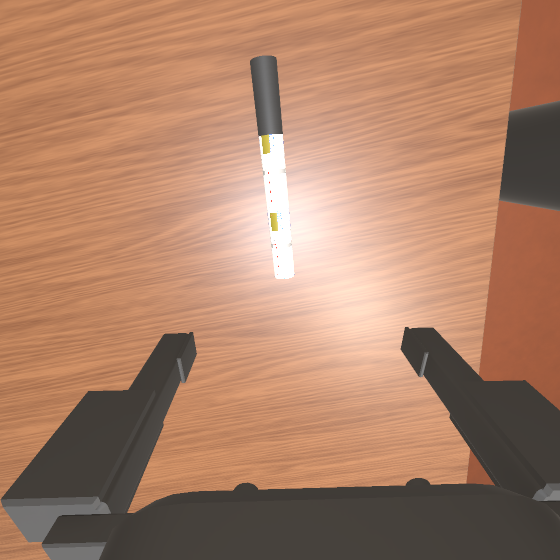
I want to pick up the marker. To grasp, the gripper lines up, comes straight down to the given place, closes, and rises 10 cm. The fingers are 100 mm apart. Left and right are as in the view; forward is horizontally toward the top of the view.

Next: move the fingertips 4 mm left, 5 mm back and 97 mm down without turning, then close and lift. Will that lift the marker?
Yes
